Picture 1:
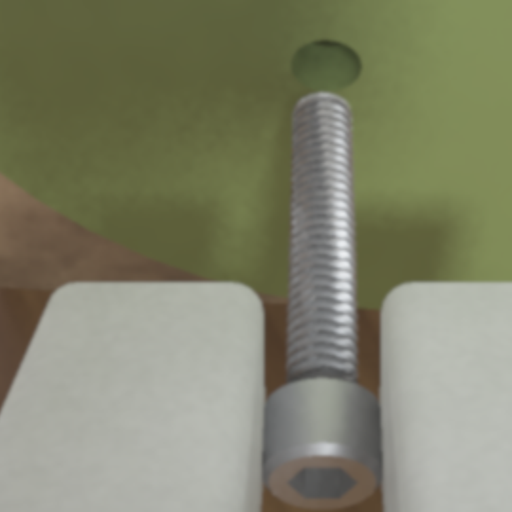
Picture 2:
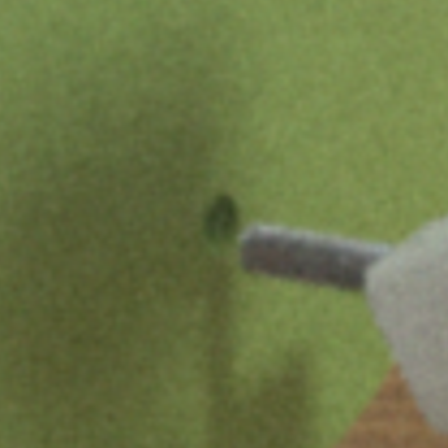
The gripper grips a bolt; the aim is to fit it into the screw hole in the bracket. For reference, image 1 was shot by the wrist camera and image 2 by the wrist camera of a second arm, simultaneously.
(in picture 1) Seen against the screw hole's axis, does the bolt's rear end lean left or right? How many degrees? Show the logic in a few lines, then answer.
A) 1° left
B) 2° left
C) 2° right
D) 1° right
Leading end at [322, 111]
30 mm back along its center line: [322, 449]
If it were straight, that would be at [306, 448]
The difference has a component of 16.0 px right
At about 15.58 px/mm, that's 16.0 / 15.58 = 1.0 mm
Its rear end leans asin(1.0 / 30) = 2° that way, so its leading end points left
So: C

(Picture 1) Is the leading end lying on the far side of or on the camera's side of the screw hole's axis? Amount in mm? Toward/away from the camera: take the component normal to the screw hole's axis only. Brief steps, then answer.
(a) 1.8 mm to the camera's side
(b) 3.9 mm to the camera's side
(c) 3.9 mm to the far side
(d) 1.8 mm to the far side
Picture 1: leading end at [322, 111], screw hole at [326, 66]
Picture 2: leading end at [251, 248], screw hole at [221, 226]
Let g be the gap along the axis, d the offset away from picture 1's camera, and s the offset to the right in picture 1
s ≈ -0.2 mm
In picture 1 it looks 3.8 mm out along the axis: 0.69 g + 0.72 d = 3.8
In picture 2 it looks 1.7 mm across the axis (down is positive): 0.91 d - 0.41 s = 1.7
Solving: g = 3.7 mm, d = 1.8 mm
So: d

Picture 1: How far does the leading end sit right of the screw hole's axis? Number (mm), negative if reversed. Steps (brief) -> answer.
Leading end at [322, 111], screw hole at [326, 66]
Gap along the axis ≈ 3.6 mm
Pushed straight in, it lands at [323, 81]
Its miss has a component of 1.9 px left
Scale that way ≈ 11.83 px/mm
Offset = 1.9 / 11.83 = 0.2 mm
So: -0.2
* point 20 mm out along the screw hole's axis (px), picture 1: [317, 259]
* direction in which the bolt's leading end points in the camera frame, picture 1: [0.00, -0.64, 0.77]
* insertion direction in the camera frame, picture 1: [0.03, -0.64, 0.77]
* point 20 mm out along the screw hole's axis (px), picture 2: [395, 257]
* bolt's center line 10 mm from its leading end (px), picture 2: [338, 263]
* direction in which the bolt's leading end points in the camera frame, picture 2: [-0.91, -0.17, 0.39]
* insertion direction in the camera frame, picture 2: [-0.89, -0.19, 0.41]
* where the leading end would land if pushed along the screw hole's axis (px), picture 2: [222, 243]
